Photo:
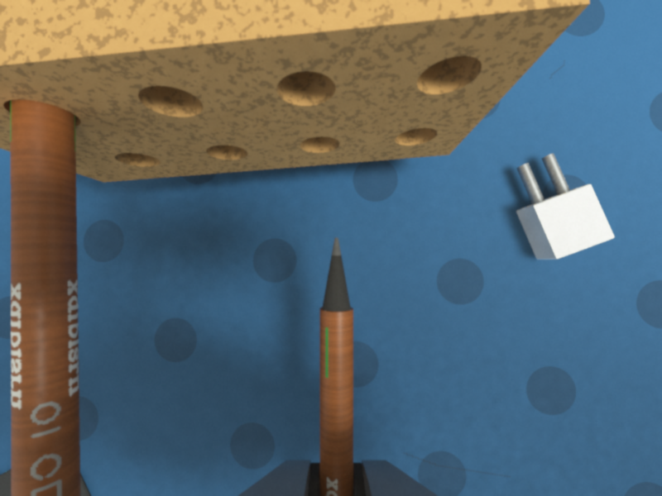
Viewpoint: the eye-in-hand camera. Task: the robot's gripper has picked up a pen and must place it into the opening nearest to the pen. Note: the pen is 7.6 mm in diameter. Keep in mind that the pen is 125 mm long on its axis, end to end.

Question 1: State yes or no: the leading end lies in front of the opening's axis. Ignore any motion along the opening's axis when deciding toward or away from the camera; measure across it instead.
No
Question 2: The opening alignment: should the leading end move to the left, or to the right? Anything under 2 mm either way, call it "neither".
Left
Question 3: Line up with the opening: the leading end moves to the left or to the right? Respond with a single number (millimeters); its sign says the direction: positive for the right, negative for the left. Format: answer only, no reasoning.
-2.5
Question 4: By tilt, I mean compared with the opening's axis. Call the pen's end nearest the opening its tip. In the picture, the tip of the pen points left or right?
right
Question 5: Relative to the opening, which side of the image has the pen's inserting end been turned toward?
Right
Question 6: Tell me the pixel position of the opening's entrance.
x=319, y=145
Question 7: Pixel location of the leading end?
x=336, y=237
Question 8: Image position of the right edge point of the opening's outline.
x=339, y=143
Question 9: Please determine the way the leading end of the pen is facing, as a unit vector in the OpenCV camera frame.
[0.00, -1.00, 0.00]
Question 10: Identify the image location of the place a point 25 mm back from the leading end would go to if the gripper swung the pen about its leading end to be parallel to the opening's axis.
x=343, y=349
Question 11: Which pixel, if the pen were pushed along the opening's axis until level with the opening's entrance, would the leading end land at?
x=330, y=146
